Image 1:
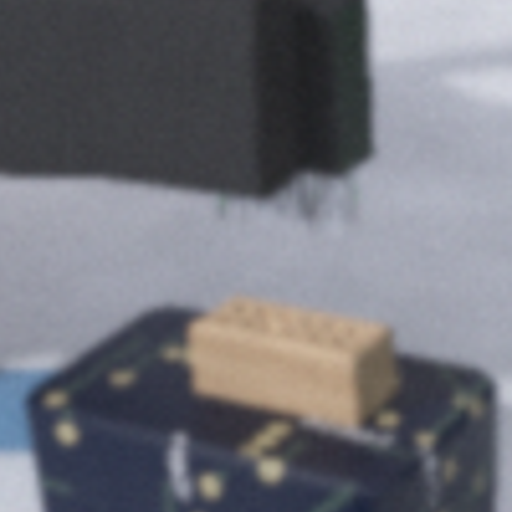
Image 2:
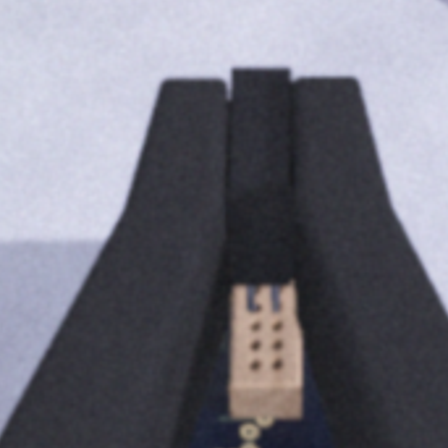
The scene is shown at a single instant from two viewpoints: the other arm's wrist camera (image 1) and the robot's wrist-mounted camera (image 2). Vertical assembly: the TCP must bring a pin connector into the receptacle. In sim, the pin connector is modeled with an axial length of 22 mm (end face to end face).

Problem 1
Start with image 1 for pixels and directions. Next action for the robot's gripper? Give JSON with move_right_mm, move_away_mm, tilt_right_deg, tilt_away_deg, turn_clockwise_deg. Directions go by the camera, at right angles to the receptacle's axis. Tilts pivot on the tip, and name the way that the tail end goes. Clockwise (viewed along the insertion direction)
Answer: {"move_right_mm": -0.1, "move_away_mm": -0.1, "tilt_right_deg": 0, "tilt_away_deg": 0, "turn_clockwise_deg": 0}

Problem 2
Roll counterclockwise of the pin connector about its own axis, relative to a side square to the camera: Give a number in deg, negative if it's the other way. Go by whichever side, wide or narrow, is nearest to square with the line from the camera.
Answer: -33

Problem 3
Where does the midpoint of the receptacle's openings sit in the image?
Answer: (290, 324)

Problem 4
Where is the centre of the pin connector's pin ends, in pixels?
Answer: (285, 220)

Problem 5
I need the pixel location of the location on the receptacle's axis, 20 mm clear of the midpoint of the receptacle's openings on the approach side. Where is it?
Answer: (278, 125)

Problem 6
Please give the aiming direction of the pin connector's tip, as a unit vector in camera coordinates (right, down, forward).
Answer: [0.04, 0.86, 0.50]

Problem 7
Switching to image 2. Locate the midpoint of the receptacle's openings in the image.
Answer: (266, 316)

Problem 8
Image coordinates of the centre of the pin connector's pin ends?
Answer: (263, 260)

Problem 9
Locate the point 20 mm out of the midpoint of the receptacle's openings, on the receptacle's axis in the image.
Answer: (263, 206)

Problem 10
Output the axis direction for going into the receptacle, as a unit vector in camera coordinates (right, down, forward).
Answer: [-0.02, 0.71, 0.70]

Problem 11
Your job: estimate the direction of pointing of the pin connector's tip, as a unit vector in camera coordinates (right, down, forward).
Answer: [-0.02, 0.71, 0.70]

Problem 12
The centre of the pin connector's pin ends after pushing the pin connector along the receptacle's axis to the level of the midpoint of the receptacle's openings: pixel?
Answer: (265, 315)

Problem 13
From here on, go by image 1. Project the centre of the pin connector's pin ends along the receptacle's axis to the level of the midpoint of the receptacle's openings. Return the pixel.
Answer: (291, 324)
